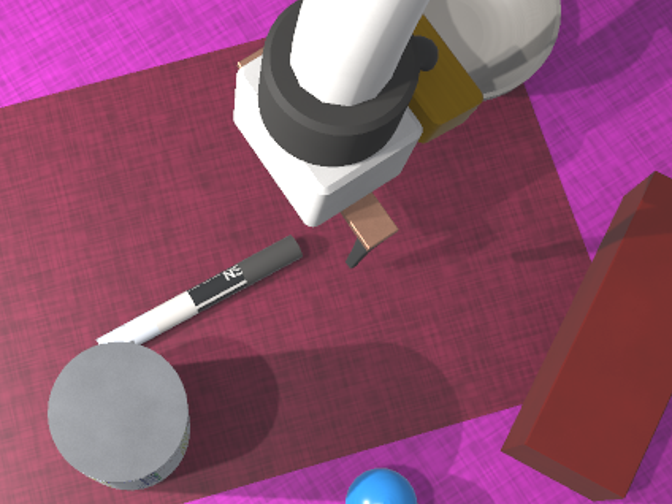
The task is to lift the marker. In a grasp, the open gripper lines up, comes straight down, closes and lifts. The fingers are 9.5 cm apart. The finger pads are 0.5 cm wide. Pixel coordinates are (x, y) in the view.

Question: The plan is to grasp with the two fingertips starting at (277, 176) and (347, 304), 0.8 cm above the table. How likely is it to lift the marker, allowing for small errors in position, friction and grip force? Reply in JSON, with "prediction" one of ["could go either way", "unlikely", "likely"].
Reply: {"prediction": "unlikely"}
